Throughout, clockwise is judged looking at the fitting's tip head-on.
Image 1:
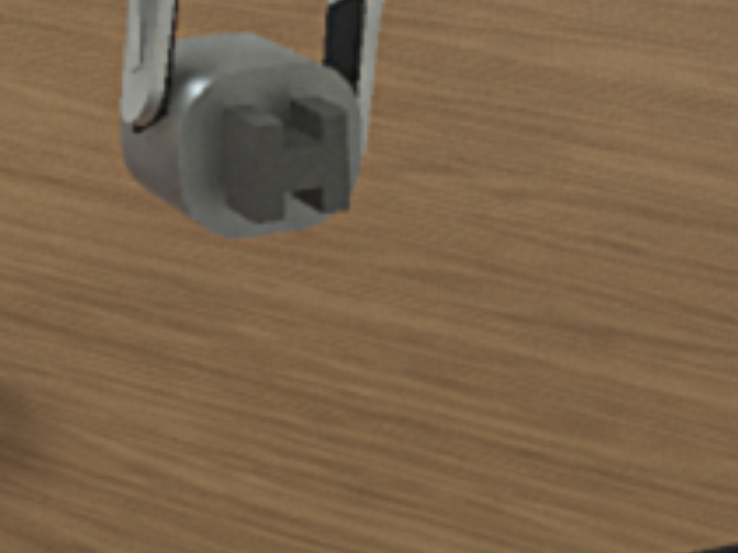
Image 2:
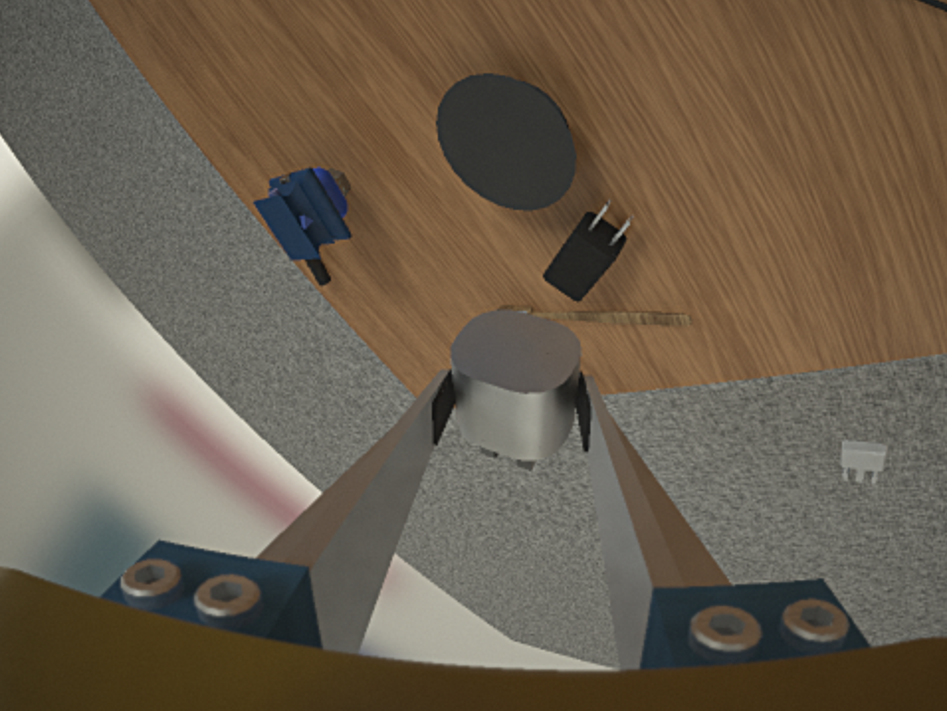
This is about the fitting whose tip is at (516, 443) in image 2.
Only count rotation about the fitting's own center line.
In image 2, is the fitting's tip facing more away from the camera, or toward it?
Away
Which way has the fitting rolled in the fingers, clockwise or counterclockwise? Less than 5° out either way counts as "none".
Counterclockwise
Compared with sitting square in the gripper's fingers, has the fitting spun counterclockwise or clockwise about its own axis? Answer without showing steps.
Counterclockwise
